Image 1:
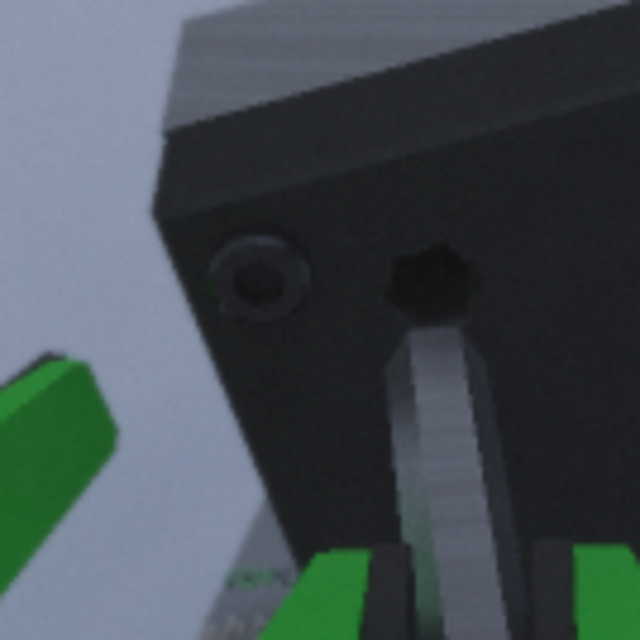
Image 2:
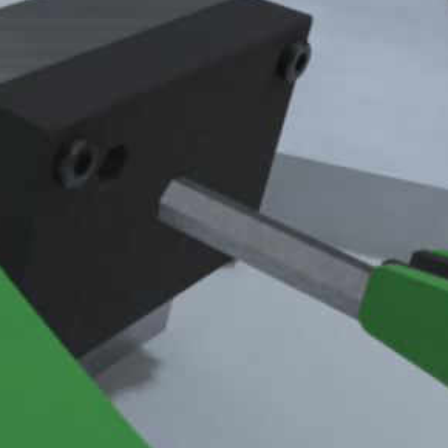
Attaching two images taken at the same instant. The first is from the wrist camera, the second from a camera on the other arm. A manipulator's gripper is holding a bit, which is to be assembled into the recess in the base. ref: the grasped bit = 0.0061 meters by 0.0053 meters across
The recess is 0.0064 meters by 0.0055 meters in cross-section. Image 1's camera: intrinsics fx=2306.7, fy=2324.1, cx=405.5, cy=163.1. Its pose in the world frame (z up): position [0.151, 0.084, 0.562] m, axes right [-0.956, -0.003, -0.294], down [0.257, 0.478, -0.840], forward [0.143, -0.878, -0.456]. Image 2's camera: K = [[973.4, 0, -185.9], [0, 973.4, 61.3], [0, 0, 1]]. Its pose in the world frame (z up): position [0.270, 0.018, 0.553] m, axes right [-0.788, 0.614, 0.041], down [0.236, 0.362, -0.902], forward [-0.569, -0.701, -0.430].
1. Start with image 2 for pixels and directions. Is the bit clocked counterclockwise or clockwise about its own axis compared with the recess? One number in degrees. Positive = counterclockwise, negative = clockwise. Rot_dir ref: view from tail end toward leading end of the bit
-14

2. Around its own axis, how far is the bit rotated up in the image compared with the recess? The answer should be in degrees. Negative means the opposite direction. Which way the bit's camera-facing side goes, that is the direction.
14

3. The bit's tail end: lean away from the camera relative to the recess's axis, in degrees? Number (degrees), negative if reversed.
4

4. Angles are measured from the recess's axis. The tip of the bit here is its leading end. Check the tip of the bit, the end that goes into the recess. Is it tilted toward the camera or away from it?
Toward the camera
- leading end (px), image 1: (434, 362)
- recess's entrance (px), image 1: (433, 289)
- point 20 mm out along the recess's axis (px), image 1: (436, 478)
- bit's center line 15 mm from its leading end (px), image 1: (455, 511)
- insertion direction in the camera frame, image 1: [0.00, -0.48, 0.88]
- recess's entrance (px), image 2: (113, 166)
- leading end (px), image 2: (168, 196)
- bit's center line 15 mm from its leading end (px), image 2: (288, 255)
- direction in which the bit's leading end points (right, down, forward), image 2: [-0.67, -0.35, 0.66]
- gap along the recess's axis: 8 mm
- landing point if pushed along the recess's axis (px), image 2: (113, 167)
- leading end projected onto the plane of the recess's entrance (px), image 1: (433, 290)
